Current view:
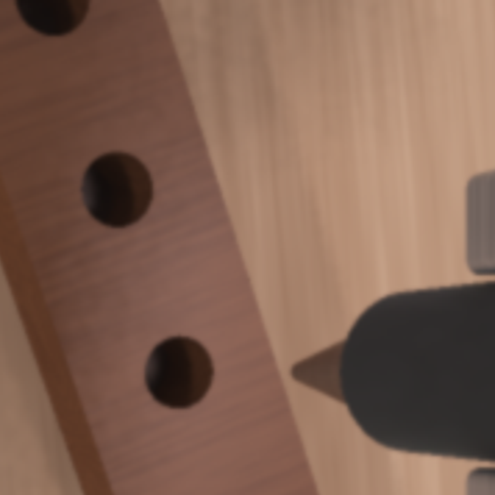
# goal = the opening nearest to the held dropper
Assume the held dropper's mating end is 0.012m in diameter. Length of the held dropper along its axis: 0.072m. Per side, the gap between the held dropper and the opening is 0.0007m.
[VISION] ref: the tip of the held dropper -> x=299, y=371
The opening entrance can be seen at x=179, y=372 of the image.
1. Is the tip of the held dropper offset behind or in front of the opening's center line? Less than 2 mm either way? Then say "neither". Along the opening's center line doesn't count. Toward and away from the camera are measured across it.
in front
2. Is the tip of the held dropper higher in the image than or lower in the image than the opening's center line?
higher
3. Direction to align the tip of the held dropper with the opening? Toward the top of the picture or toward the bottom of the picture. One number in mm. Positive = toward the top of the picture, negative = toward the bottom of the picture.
-3
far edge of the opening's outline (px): x=212, y=378
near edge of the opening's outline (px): x=144, y=366
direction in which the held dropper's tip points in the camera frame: [-0.28, 0.00, 0.96]
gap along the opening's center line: 66 mm
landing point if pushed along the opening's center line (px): x=130, y=345
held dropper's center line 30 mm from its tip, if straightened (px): x=437, y=393
